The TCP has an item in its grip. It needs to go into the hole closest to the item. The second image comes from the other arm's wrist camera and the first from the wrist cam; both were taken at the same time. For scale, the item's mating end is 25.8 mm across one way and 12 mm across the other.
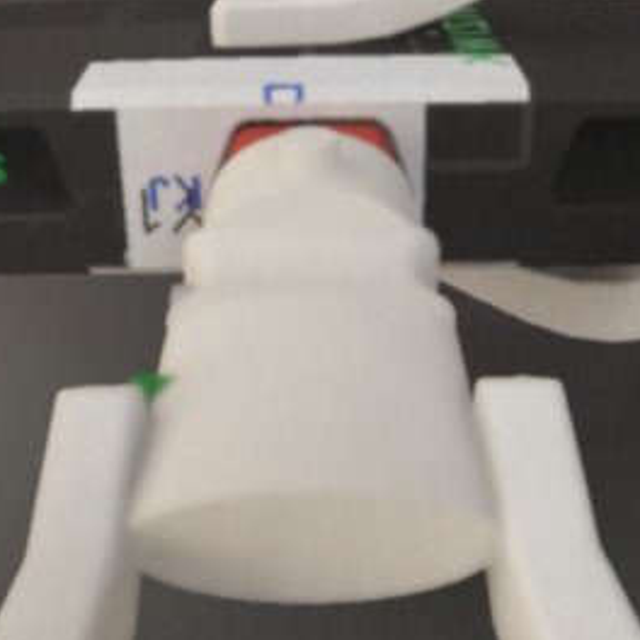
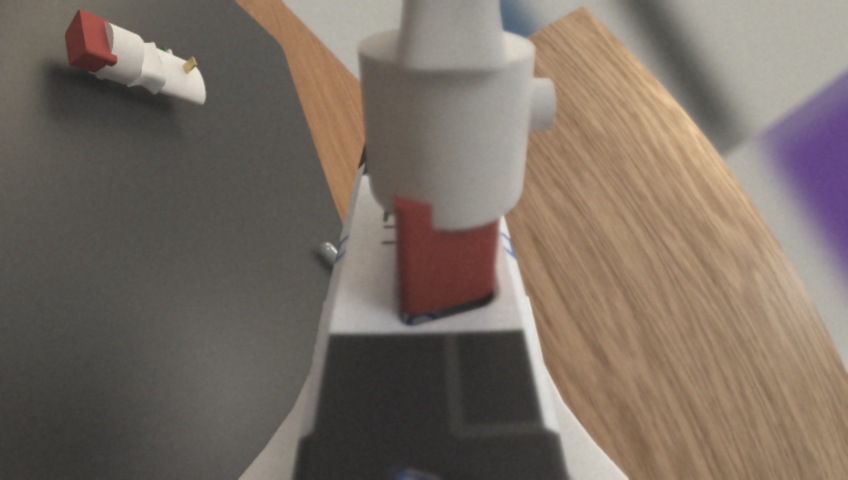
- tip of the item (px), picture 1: (310, 167)
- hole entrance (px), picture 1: (310, 167)
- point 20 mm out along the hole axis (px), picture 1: (311, 231)
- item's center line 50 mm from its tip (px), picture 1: (311, 371)
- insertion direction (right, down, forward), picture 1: [0.01, -0.42, 0.91]
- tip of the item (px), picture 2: (444, 254)
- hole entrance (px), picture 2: (444, 254)
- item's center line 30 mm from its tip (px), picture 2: (445, 41)
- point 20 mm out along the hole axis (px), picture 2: (445, 123)
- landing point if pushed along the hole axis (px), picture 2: (444, 254)
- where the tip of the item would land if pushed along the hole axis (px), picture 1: (310, 167)
